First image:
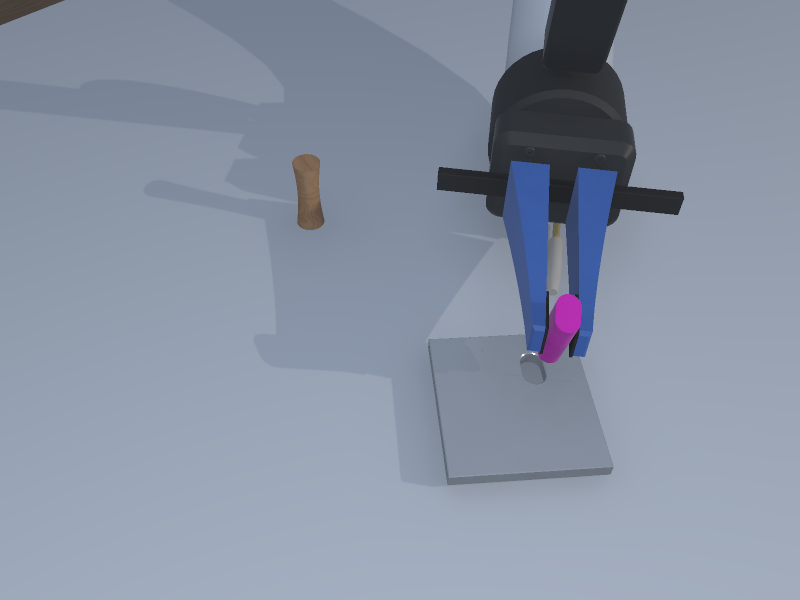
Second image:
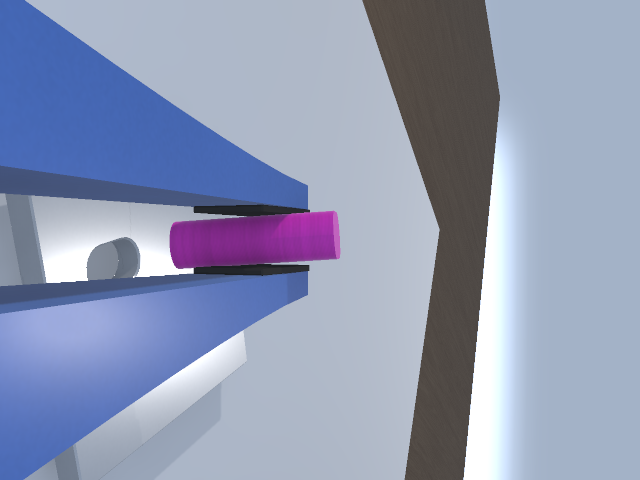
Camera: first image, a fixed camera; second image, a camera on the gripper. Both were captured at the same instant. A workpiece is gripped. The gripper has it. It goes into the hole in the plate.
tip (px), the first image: [549, 344]
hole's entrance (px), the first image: [533, 368]
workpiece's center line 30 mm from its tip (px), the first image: [566, 317]
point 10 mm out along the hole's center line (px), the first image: [536, 354]
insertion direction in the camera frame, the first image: [-0.03, 0.68, 0.73]
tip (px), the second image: [182, 245]
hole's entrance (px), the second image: [115, 264]
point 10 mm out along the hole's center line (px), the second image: [150, 265]
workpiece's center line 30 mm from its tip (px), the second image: [317, 236]
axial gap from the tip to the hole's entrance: 18.3 mm
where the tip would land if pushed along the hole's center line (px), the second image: [116, 245]
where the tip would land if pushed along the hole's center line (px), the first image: [543, 370]

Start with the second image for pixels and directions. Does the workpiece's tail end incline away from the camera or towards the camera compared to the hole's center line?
away

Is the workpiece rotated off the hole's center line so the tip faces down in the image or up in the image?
down

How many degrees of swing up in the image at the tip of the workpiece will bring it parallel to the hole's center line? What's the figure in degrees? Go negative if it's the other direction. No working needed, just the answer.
4

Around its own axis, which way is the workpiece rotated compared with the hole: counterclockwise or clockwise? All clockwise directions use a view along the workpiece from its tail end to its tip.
clockwise

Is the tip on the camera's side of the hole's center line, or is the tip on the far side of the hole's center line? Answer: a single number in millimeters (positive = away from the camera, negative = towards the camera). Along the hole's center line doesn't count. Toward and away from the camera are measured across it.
0.5
